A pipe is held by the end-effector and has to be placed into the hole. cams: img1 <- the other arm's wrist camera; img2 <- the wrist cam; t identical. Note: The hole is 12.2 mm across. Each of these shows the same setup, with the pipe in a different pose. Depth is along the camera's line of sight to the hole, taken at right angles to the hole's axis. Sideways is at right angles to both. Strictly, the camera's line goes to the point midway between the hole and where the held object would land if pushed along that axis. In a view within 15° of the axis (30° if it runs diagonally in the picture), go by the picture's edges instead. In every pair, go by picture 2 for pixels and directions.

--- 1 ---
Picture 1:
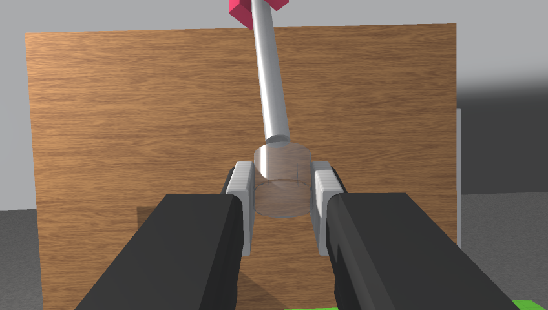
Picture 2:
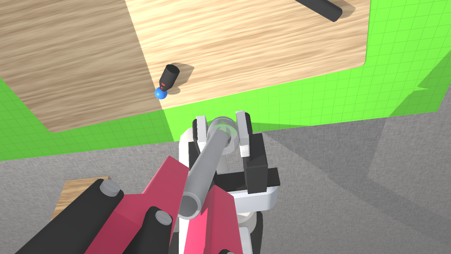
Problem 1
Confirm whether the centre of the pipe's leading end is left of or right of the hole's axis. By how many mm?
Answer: left, 2.3 mm

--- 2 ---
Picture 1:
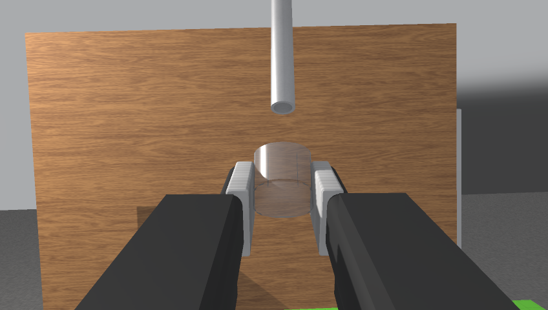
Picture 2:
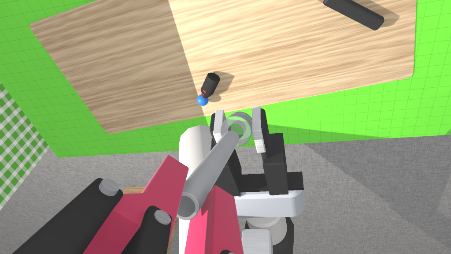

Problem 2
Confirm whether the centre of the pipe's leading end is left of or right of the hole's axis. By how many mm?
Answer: right, 0.5 mm

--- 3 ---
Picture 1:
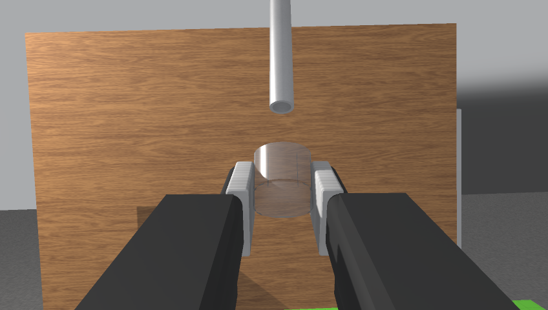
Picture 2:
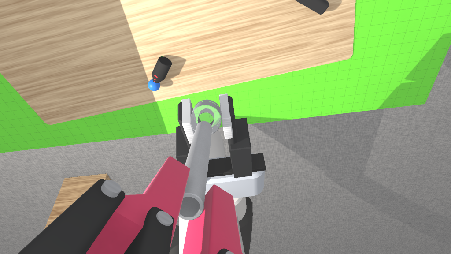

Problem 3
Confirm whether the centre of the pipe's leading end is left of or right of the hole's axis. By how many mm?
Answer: 0.0 mm

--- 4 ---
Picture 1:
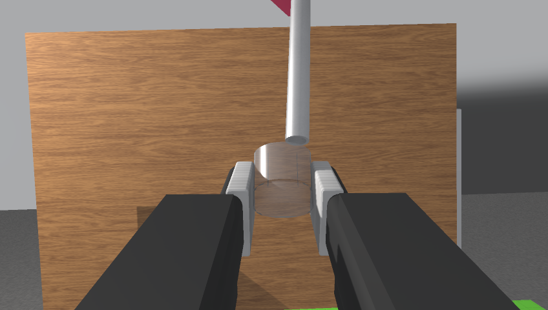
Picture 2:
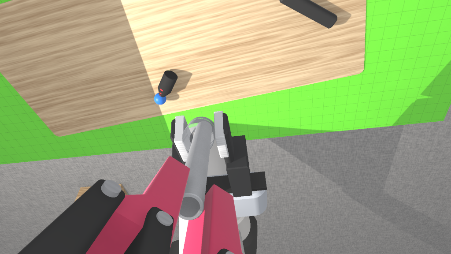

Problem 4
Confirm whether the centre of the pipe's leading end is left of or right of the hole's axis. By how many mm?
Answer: right, 0.8 mm

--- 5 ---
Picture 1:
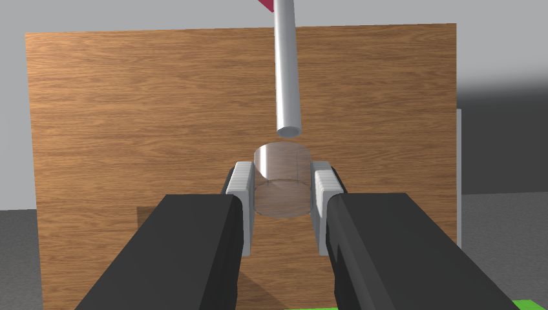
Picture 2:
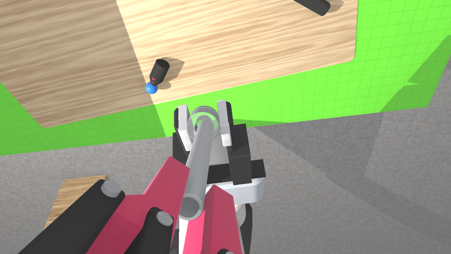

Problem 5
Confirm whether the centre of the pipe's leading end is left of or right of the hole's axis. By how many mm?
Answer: right, 2.0 mm
